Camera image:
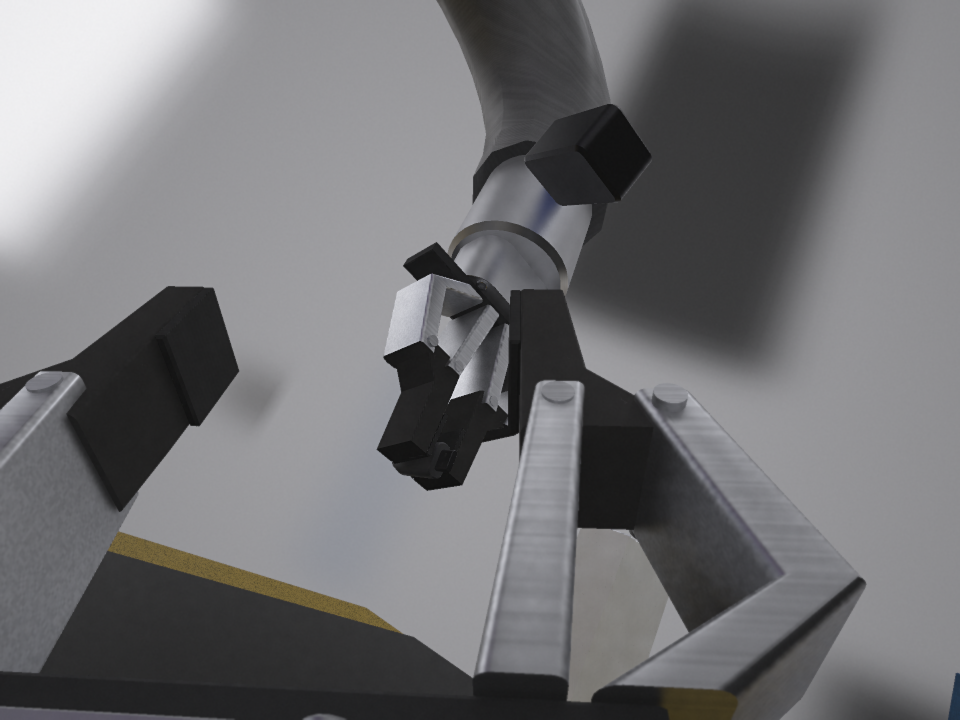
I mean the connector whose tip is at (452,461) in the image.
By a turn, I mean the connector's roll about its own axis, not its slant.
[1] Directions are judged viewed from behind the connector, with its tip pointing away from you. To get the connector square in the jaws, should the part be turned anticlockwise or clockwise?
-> anticlockwise

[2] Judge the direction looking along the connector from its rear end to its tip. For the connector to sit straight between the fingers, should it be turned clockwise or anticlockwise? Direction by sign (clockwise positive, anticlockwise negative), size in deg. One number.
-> -10
